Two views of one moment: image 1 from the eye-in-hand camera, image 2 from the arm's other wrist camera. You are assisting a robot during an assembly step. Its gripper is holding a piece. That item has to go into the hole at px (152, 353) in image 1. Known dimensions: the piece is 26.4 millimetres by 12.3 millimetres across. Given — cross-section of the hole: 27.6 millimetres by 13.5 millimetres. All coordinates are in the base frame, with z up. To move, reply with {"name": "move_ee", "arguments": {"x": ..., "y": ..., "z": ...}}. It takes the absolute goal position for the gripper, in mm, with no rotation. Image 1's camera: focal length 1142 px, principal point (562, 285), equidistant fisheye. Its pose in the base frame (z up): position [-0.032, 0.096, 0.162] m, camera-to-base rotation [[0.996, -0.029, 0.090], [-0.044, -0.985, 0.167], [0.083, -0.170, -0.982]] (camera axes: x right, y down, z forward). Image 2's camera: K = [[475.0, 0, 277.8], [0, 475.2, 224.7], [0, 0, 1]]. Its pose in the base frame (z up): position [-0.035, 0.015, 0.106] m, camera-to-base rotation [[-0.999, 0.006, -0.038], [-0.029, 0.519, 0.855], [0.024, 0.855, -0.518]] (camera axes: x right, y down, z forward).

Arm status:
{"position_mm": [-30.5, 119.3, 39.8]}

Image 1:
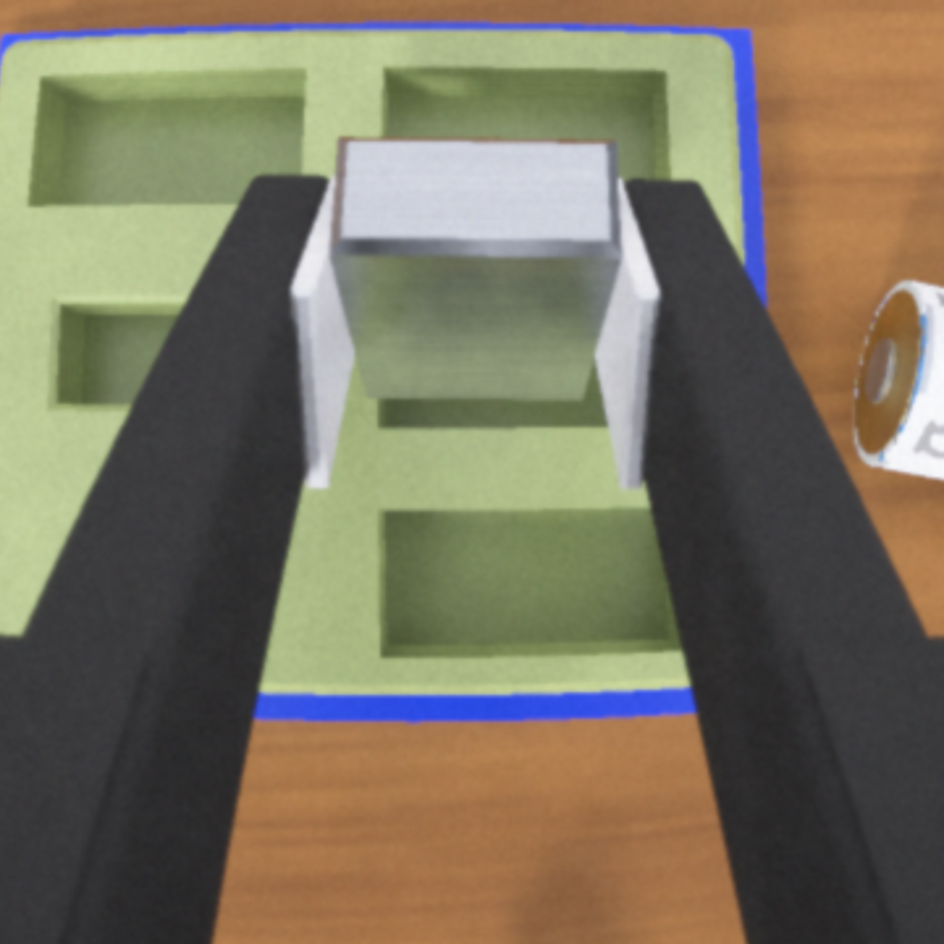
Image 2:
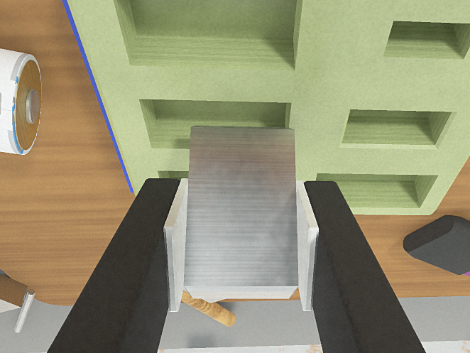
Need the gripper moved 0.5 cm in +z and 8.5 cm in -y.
{"name": "move_ee", "arguments": {"x": -30.5, "y": 34.3, "z": 44.8}}
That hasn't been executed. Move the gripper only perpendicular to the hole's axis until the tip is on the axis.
{"name": "move_ee", "arguments": {"x": -72.6, "y": 121.0, "z": 39.8}}
